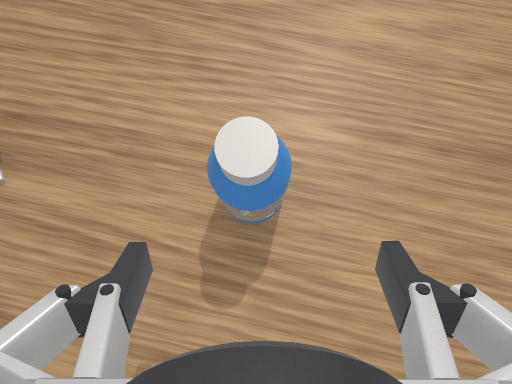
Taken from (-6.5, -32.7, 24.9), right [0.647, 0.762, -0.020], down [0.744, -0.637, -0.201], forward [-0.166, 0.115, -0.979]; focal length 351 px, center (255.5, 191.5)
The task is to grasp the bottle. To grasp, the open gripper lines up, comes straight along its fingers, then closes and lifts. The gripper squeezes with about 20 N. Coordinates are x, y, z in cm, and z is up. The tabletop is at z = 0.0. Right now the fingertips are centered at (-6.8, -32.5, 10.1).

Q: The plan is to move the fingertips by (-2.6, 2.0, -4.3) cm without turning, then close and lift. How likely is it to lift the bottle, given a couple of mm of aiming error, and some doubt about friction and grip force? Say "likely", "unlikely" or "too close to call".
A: too close to call

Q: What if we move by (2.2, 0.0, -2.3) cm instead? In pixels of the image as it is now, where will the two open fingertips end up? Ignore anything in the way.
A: (192, 293) and (395, 293)

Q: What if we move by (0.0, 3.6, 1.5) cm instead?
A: (210, 194) and (457, 193)
